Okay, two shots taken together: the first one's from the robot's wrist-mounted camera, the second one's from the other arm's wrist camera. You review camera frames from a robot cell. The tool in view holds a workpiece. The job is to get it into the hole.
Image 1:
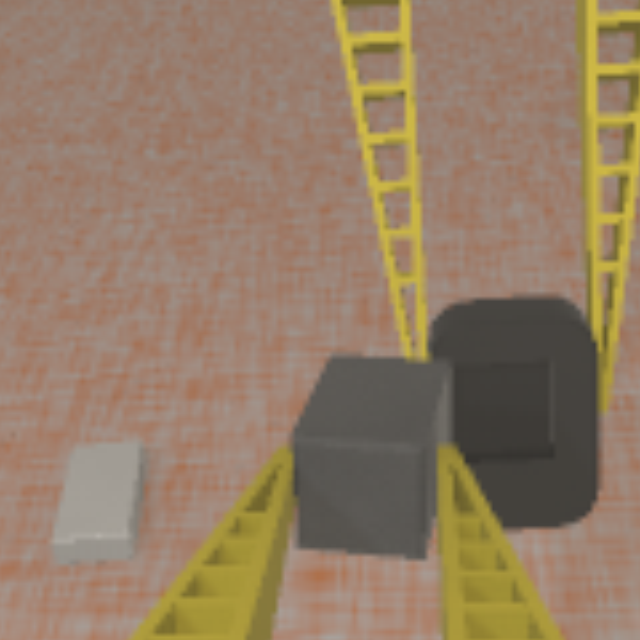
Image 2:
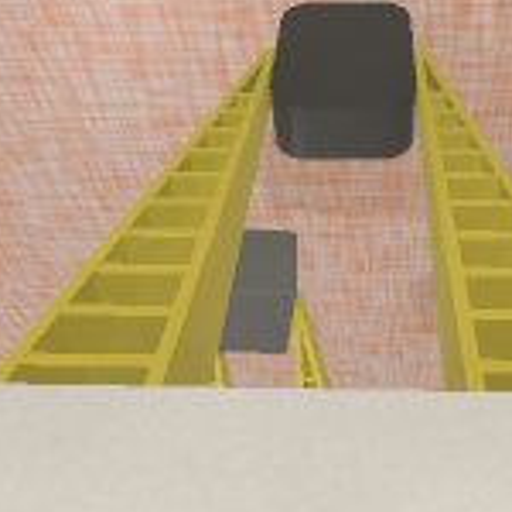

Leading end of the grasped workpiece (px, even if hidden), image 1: (391,409)
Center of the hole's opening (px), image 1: (502,413)
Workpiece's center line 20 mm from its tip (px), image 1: (370,466)
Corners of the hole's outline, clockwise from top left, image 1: (447,366), (554,360), (555,458), (452,464)
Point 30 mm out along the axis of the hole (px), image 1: (513,472)
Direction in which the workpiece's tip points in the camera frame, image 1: [0.21, -0.50, 0.84]
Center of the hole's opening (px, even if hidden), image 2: (335,111)
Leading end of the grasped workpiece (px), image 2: (258,258)
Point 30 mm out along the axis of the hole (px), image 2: (338,199)
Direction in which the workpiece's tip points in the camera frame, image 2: [0.12, -0.73, -0.67]
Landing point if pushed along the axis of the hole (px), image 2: (246,152)
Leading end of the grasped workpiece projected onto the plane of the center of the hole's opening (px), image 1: (394,344)
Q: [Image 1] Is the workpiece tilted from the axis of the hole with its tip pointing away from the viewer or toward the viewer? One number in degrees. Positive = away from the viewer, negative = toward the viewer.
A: -6
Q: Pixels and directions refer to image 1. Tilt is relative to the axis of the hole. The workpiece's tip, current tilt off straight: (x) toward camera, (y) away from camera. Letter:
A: x
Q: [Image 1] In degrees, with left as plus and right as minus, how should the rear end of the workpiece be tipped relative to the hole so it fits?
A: -9°
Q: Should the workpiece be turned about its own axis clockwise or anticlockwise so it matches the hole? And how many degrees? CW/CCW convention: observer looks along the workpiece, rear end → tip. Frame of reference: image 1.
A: 4 degrees anticlockwise
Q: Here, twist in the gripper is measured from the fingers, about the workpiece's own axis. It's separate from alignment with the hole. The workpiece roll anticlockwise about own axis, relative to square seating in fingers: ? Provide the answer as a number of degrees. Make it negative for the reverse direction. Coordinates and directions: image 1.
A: 1
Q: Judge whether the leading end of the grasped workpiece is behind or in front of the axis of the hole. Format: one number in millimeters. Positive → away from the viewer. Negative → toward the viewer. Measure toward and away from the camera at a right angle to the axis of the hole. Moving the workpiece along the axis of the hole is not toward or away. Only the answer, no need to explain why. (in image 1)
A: -16.1
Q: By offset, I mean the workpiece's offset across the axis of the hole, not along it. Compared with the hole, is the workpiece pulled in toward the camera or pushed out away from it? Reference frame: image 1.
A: Pulled in
